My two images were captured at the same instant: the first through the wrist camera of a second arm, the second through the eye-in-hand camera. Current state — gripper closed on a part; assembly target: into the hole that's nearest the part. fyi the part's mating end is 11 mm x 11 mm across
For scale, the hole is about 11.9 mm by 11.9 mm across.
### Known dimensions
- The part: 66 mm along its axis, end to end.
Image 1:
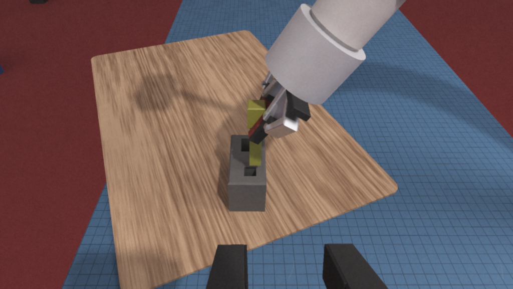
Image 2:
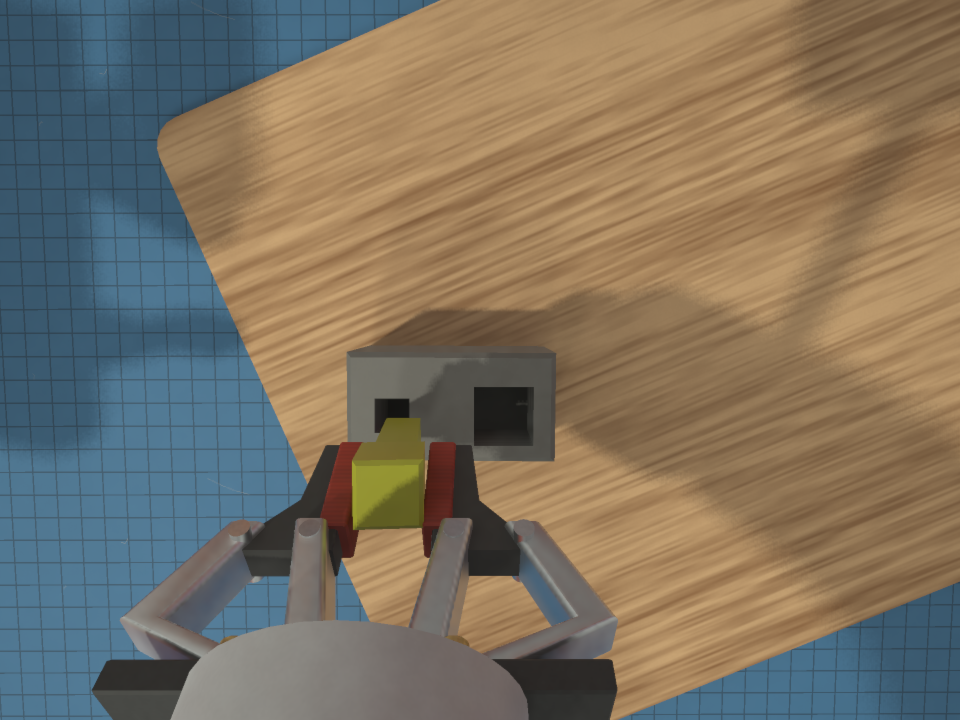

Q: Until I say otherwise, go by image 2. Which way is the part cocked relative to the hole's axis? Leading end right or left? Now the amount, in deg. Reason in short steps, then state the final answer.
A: Leading end at [403, 434]
50 mm back along its center line: [393, 476]
If it were straight, that would be at [376, 475]
The difference has a component of 16.2 px right
At about 4.12 px/mm, that's 16.2 / 4.12 = 3.9 mm
Its tail end leans asin(3.9 / 50) = 4° that way, so its leading end points left
Answer: Left, 4°

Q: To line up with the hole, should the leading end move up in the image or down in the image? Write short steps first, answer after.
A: Leading end at [403, 434], hole at [391, 415]
Gap along the axis ≈ 8.8 mm
Pushed straight in, it lands at [407, 429]
Its miss has a component of 13.6 px down in the image
Scale that way ≈ 2.91 px/mm
Offset = 13.6 / 2.91 = 4.7 mm
Answer: Up
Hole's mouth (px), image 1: [250, 171]
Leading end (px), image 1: [255, 161]
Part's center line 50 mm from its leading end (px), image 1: [256, 119]
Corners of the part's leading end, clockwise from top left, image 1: [249, 157], [260, 157], [260, 165], [249, 165]
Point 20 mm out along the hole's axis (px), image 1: [250, 157]
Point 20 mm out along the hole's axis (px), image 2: [382, 426]
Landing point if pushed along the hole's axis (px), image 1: [254, 167]

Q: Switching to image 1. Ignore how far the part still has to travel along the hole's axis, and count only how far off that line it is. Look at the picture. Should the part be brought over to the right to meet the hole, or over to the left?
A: left

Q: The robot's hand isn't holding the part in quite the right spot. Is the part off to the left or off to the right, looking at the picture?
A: It's off to the right.
